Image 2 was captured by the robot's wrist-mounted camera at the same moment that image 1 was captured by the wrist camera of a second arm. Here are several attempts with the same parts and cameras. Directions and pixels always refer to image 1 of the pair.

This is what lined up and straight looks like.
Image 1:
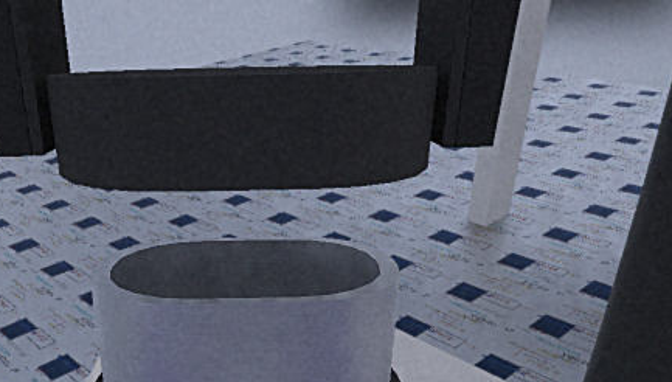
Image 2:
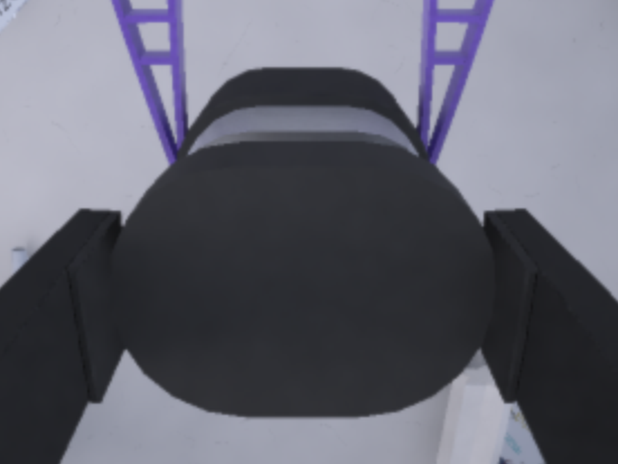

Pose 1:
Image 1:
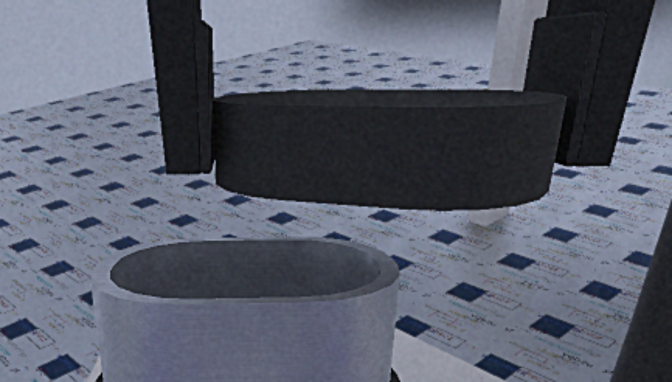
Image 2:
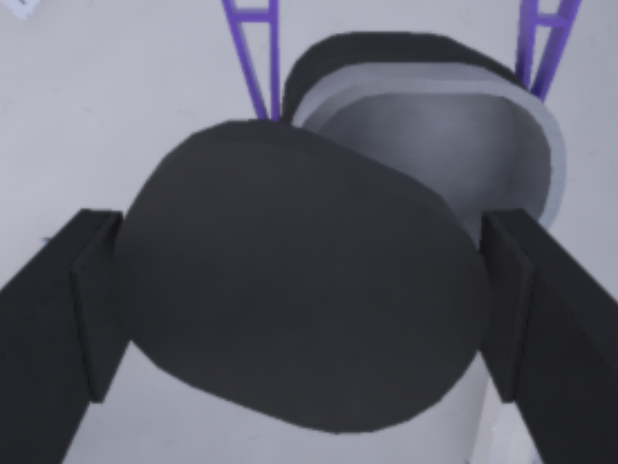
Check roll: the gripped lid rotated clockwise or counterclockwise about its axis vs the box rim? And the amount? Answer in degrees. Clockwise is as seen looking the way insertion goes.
Clockwise, 25°
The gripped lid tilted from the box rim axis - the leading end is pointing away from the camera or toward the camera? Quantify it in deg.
0°
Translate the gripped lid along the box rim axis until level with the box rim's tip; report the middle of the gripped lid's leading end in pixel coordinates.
[369, 246]

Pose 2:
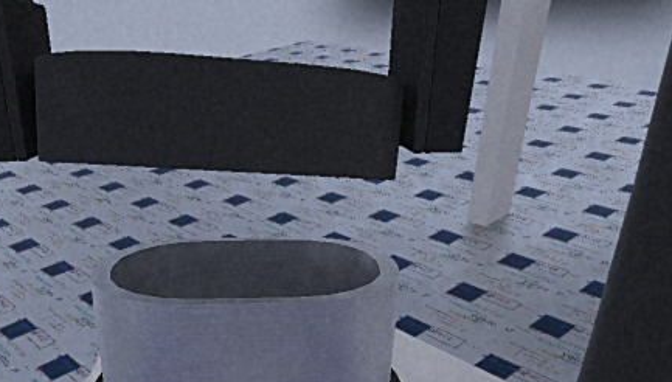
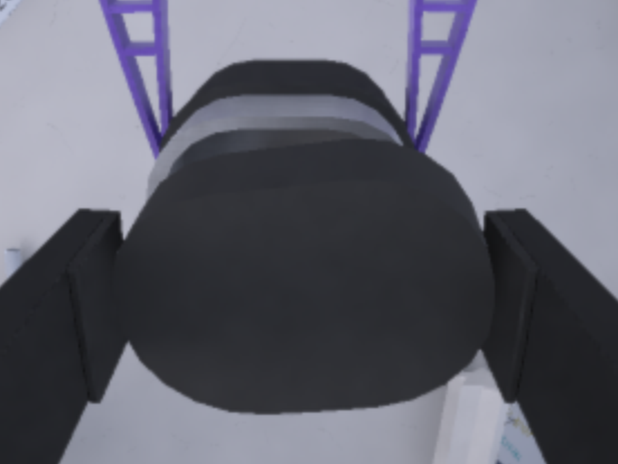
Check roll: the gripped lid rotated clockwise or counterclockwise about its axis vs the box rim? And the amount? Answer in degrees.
Counterclockwise, 9°
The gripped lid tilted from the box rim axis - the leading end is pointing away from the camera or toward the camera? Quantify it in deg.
Toward, 9°
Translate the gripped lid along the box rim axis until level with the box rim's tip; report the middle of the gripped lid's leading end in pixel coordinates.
[221, 261]

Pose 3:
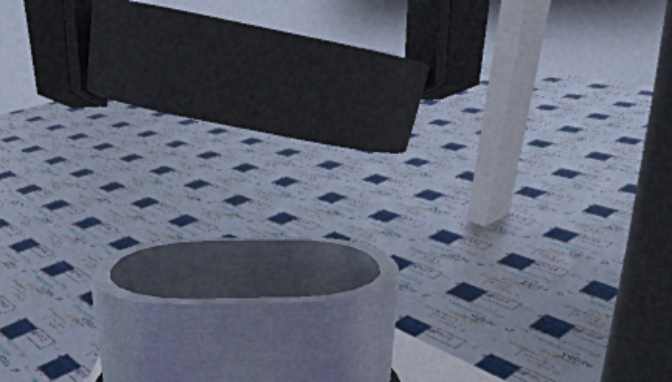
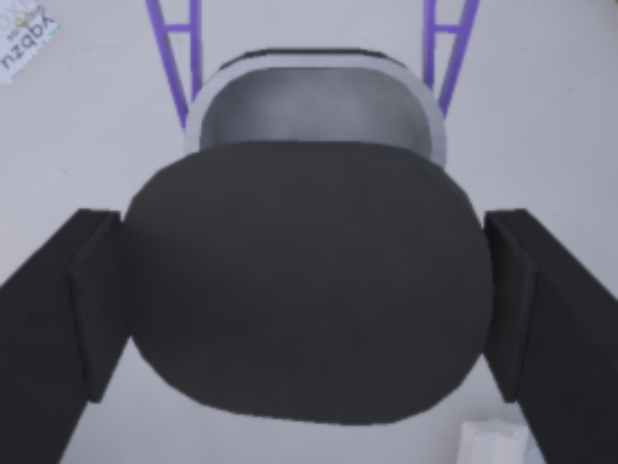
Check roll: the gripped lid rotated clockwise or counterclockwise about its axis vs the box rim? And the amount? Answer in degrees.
0°
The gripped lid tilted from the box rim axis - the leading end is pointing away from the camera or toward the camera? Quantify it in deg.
0°
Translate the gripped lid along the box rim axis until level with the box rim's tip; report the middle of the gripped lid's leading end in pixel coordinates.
[250, 239]
